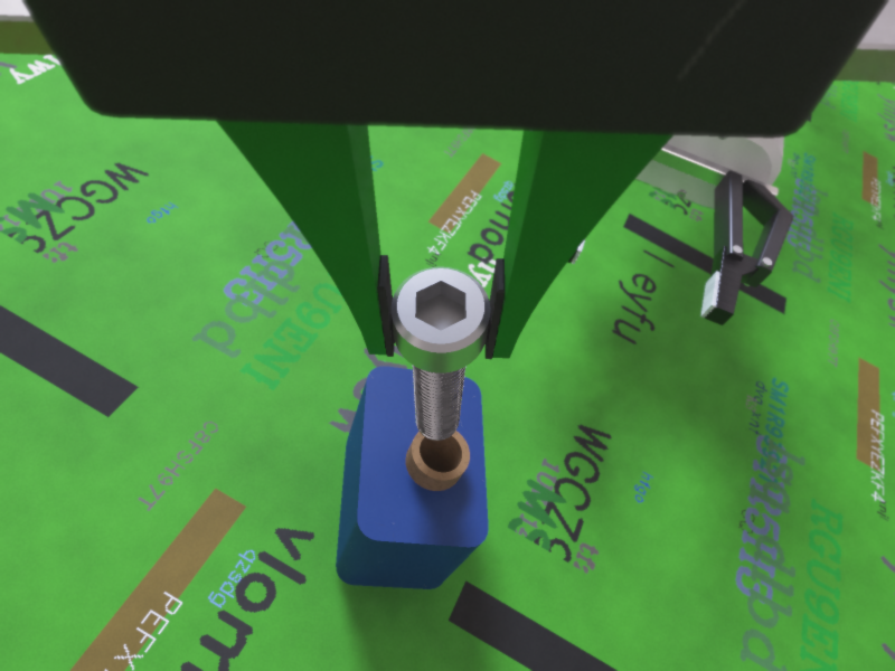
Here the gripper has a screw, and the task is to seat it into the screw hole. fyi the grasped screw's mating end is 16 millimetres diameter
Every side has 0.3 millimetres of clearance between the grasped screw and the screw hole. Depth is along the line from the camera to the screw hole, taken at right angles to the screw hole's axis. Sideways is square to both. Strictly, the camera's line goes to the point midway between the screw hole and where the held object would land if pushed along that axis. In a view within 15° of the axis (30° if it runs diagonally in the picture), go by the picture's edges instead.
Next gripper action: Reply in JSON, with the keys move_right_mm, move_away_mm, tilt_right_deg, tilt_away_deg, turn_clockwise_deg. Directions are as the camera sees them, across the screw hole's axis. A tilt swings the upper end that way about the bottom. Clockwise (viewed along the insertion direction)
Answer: {"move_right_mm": 6.8, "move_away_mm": -1.9, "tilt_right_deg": 9, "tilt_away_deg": 14, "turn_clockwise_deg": 0}
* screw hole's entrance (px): (441, 451)
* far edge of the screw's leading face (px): (446, 403)
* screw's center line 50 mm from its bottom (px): (439, 360)
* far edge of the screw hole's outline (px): (450, 435)
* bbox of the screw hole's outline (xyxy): [419, 431, 462, 472]
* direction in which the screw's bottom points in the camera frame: [-0.02, 0.47, 0.88]
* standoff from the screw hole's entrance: 15 mm
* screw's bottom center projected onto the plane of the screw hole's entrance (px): (427, 438)
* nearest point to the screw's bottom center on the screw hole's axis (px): (451, 433)
